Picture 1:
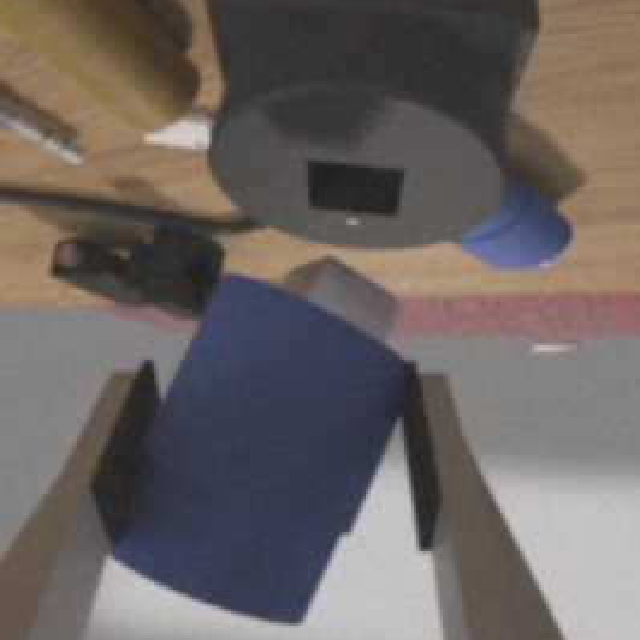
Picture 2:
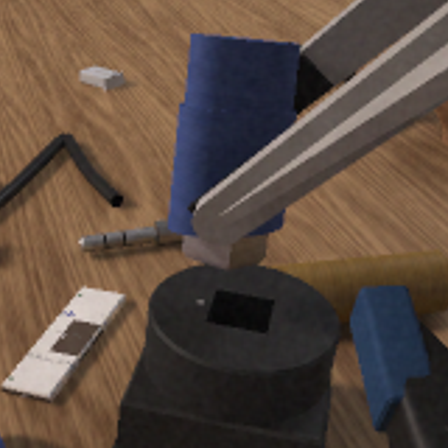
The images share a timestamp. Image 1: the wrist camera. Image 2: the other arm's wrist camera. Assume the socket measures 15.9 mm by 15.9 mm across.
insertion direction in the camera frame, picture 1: [0.11, -0.93, 0.36]
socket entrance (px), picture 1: [354, 190]
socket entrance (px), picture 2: [241, 310]
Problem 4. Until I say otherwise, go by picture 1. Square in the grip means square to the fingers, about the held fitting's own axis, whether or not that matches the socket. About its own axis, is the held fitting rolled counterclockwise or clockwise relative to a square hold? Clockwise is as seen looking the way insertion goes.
clockwise
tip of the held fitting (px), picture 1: [344, 280]
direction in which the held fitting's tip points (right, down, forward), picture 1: [0.39, -0.88, 0.29]
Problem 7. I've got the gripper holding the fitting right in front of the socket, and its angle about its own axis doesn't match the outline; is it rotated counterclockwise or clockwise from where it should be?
It's rotated 31° clockwise from where it should be.
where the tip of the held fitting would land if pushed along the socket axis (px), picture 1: [353, 208]
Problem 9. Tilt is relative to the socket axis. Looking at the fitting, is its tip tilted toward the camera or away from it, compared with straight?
toward
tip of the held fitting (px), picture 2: [223, 260]
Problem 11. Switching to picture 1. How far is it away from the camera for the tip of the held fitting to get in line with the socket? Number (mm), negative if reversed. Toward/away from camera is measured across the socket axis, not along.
-6
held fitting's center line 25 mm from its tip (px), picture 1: [284, 416]
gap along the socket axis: 14 mm
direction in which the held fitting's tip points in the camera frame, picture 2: [-0.09, 0.96, 0.25]
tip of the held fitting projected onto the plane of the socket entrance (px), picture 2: [216, 306]
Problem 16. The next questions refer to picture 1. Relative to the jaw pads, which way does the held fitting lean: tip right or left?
right
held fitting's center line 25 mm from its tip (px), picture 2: [234, 162]
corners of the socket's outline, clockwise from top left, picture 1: [305, 159], [405, 169], [396, 217], [309, 208]
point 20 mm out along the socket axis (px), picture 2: [251, 244]
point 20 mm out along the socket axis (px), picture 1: [341, 299]
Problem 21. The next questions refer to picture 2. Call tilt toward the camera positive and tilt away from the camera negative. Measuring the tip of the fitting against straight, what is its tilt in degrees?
+16°
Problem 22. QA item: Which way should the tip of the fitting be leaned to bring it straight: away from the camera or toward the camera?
The tip should be leaned 16° away from the camera.
